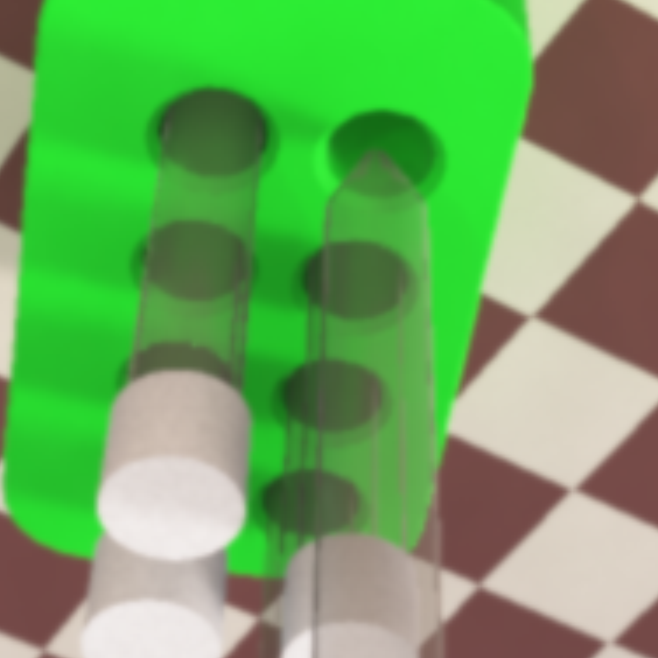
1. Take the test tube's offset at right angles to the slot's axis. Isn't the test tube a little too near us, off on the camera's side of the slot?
Yes
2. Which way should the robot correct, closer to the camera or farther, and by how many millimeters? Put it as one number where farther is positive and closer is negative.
+1.9 mm
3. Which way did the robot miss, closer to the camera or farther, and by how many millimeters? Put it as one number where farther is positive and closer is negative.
-1.9 mm
